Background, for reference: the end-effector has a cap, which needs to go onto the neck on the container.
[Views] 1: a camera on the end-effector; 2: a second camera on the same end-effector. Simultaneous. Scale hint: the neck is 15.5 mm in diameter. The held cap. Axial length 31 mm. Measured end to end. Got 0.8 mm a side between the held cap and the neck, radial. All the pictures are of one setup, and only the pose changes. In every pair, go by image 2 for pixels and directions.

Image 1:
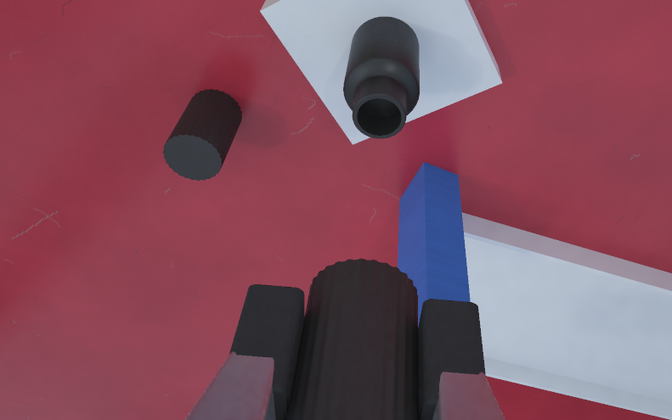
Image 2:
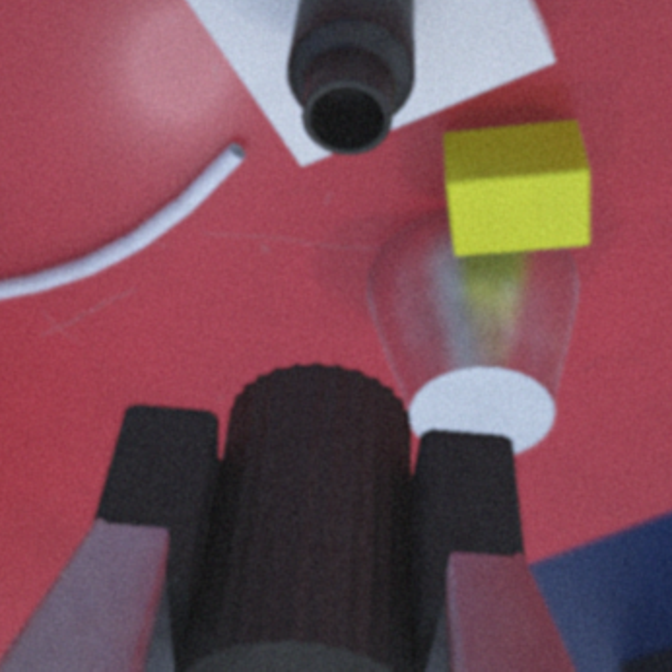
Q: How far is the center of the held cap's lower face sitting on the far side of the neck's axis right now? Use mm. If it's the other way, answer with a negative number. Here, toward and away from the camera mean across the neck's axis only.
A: 0.4
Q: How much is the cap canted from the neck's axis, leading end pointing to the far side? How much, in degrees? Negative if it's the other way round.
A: 0
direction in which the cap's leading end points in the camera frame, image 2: [0.04, -0.63, 0.78]

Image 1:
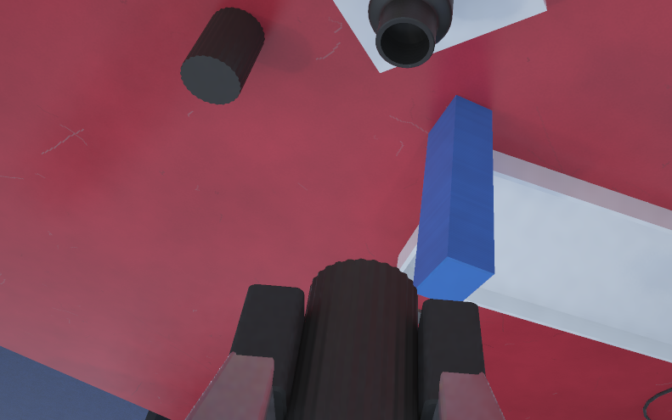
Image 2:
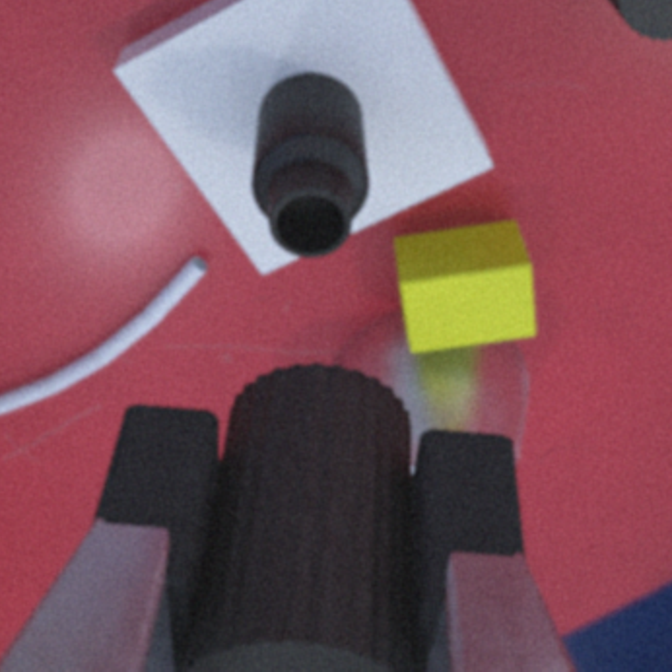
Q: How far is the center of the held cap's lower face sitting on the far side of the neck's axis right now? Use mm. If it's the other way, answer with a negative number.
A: -14.6
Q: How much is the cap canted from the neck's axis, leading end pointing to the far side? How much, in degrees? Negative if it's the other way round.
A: -7
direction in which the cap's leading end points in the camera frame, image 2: [0.04, -0.63, 0.78]
